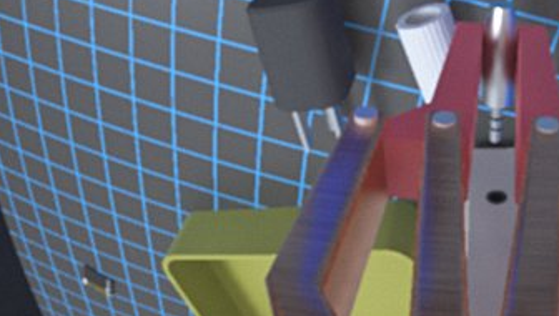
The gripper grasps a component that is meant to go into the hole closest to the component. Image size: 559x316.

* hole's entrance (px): [496, 197]
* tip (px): [494, 139]
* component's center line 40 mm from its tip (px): [502, 12]
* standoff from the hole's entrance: 25.9 mm
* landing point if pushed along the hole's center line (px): [494, 205]
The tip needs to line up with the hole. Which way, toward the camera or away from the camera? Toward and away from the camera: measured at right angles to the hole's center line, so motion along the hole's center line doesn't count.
away
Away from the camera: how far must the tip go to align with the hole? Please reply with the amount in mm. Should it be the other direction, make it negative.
4.0
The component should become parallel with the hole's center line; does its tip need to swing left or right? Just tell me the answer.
right
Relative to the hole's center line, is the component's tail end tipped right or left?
right
